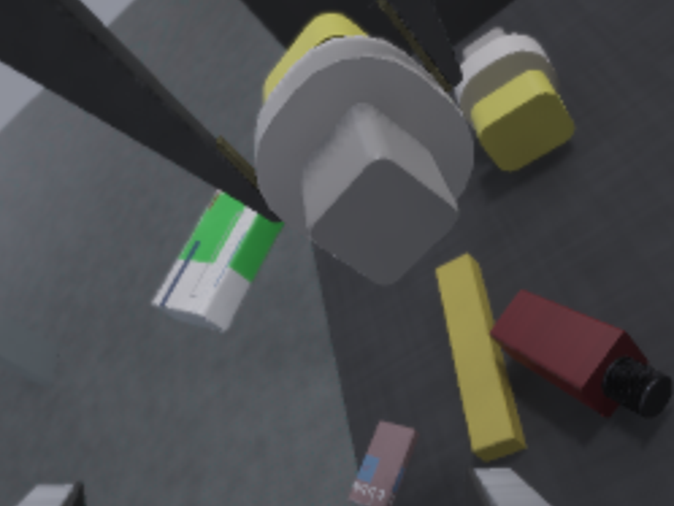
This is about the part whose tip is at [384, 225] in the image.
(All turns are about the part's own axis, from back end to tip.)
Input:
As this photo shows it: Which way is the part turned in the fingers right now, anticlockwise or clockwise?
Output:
Anticlockwise
